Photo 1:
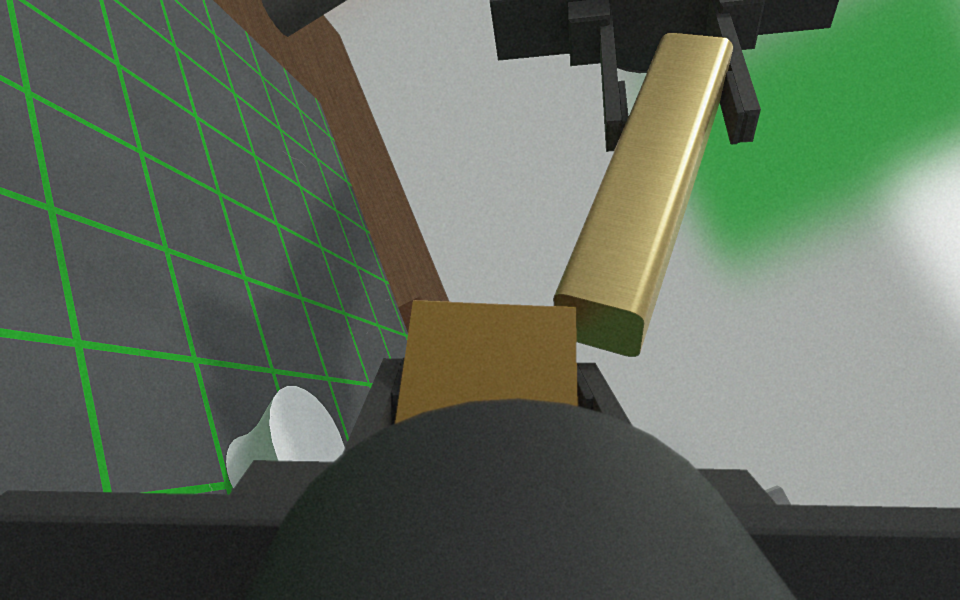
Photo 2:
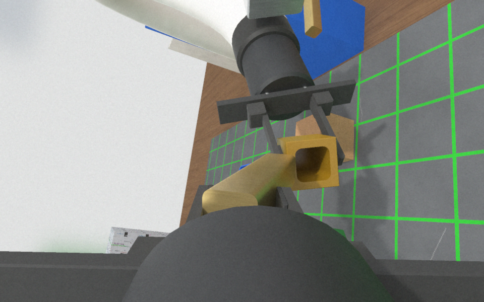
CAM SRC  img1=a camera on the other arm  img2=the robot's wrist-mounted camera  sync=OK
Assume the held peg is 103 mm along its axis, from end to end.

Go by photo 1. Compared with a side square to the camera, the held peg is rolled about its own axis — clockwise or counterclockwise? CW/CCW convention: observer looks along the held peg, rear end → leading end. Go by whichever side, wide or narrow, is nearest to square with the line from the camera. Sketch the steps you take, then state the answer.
Across its leading end, its midline runs from (554, 315) to (642, 338)
Square to the camera, that would run from (554, 311) to (641, 342)
So it's rolled about 9° clockwise
Final answer: Clockwise
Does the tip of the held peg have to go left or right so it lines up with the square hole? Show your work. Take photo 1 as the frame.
Leading end at (597, 326), square hole at (494, 339)
Gap along the axis ≈ 5.0 mm
Pushed straight in, it lands at (597, 344)
Its miss has a component of 103.3 px right
Scale that way ≈ 4.13 px/mm
Offset = 103.3 / 4.13 = 25.0 mm
Final answer: Left
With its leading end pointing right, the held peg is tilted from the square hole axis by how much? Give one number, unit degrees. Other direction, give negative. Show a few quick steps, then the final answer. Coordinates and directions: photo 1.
Leading end at (597, 326)
50 mm back along its center line: (650, 182)
If it were straight, that would be at (591, 173)
The difference has a component of 57.9 px right
At about 3.57 px/mm, that's 57.9 / 3.57 = 16.2 mm
Its rear end leans asin(16.2 / 50) = 19° that way, so its leading end points left
Final answer: -19
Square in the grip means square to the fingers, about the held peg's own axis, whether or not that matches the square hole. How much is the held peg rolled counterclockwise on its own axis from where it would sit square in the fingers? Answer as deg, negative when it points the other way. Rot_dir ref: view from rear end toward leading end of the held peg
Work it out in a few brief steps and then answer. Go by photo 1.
Across its leading end, its midline runs from (554, 315) to (642, 338)
Square in the fingers, that would run from (554, 315) to (642, 338)
So it's rolled about 0°
Final answer: 0
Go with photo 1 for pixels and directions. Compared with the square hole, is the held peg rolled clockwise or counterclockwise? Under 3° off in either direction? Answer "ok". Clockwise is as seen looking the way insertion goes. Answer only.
Clockwise
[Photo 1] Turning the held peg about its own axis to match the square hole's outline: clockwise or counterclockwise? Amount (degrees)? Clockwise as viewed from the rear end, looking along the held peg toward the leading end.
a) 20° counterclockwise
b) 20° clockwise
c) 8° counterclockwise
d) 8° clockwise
c
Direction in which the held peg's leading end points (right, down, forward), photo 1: [-0.39, 0.80, -0.45]
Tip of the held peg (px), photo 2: (279, 169)
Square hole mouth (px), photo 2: (313, 164)
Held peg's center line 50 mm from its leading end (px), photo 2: (262, 186)
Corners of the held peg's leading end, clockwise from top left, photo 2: (264, 152), (296, 155), (294, 186), (263, 183)
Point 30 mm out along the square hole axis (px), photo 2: (325, 171)
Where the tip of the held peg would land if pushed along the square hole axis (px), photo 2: (278, 168)
